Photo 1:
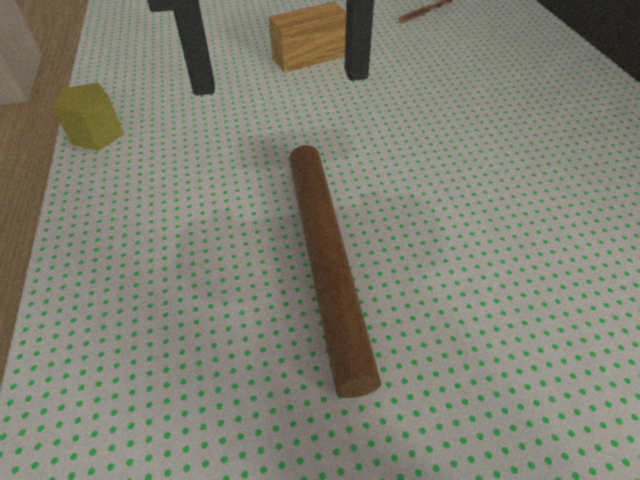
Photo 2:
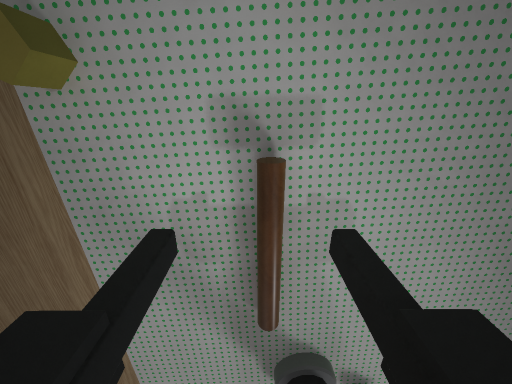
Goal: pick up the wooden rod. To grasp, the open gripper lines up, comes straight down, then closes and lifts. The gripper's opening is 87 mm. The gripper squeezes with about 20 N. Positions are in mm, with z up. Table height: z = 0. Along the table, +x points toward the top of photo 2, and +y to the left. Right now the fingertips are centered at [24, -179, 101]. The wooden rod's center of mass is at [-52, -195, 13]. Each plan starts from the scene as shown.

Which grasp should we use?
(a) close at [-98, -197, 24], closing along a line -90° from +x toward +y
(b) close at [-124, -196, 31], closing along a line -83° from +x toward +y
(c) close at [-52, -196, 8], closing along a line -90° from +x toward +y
(c)

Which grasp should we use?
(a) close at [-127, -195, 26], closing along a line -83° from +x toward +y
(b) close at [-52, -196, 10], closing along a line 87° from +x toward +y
(b)

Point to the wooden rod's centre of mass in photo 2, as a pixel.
[269, 253]
